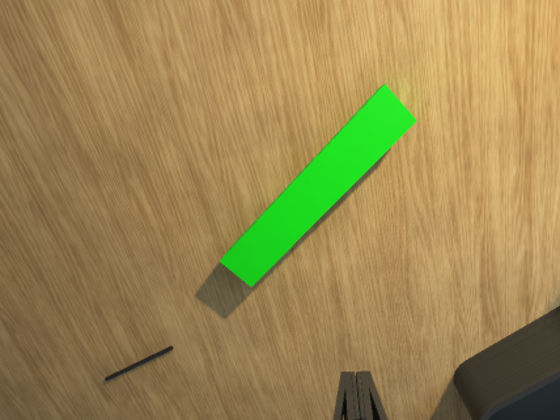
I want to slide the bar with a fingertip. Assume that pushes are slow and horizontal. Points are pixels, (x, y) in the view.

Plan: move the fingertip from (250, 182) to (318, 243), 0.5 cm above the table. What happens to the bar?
It slides, and turns counterclockwise by about 40° (seen from above).
